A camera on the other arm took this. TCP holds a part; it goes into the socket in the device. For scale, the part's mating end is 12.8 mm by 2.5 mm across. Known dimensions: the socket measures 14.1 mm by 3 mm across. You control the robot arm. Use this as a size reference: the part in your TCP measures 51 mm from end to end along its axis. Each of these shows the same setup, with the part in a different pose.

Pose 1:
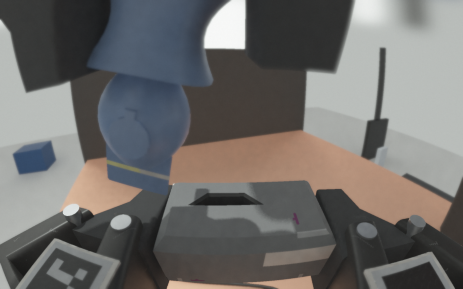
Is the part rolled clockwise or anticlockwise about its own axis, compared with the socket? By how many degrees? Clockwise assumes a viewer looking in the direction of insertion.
0°

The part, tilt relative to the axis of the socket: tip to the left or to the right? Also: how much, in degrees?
left, 15°

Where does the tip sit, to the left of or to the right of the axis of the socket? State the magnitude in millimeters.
left, 18.0 mm

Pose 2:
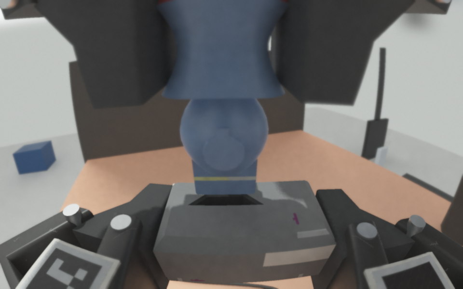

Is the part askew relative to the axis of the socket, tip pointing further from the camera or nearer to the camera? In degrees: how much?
0°

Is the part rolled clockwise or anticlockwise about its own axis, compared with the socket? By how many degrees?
0°

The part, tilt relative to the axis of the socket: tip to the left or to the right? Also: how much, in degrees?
0°

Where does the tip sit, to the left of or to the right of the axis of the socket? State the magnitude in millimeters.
0.0 mm

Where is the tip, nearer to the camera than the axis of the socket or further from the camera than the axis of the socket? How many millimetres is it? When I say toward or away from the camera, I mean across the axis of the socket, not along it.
0.0 mm

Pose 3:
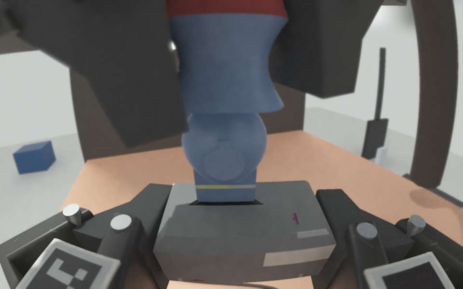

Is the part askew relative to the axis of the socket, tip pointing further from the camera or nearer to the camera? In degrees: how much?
0°

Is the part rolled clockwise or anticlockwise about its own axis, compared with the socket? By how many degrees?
0°

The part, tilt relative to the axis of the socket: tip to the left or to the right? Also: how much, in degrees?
0°

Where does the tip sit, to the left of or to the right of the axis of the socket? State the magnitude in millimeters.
0.0 mm

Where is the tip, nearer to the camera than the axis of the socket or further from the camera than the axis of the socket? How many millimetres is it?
further, 0.1 mm

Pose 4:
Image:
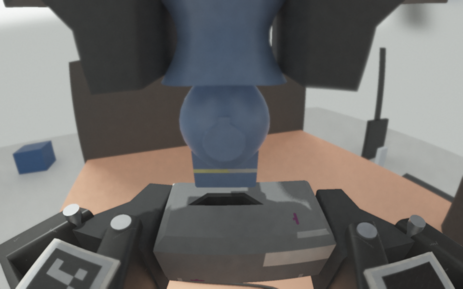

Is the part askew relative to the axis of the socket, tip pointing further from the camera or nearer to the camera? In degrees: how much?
0°

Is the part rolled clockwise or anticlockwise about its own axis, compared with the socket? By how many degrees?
0°

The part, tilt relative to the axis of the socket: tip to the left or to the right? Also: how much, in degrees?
0°

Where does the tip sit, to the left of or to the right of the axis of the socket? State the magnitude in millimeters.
right, 0.1 mm

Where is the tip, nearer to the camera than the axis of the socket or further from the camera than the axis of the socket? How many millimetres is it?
0.0 mm

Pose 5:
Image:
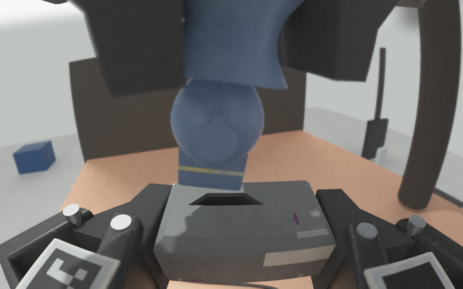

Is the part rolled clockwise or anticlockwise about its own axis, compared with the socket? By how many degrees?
anticlockwise, 1°

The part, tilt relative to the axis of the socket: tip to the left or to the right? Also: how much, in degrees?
left, 9°

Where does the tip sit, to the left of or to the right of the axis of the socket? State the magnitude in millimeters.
left, 3.3 mm

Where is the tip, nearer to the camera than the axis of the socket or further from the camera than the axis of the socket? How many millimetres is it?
nearer, 1.1 mm

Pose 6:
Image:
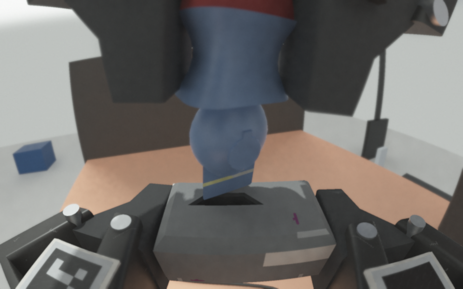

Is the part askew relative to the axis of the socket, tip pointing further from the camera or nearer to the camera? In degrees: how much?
further, 2°

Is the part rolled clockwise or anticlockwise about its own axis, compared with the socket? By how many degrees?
anticlockwise, 30°

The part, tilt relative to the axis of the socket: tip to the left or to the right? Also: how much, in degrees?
left, 4°

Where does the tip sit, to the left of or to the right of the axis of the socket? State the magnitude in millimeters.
right, 0.1 mm

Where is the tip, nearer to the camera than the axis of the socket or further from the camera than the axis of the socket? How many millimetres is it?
further, 2.4 mm

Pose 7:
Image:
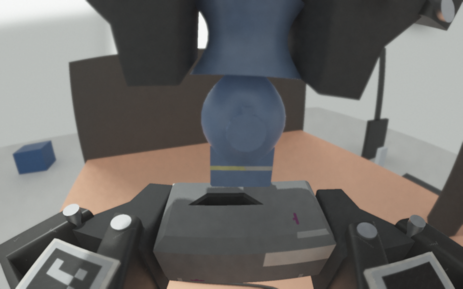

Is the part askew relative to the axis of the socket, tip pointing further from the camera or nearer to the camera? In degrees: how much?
nearer, 10°

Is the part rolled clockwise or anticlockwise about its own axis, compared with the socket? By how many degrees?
anticlockwise, 1°

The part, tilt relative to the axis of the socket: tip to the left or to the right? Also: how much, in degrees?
left, 2°

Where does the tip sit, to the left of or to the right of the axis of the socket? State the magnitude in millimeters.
right, 3.2 mm

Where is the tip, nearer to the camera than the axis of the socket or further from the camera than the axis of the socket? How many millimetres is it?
further, 0.2 mm
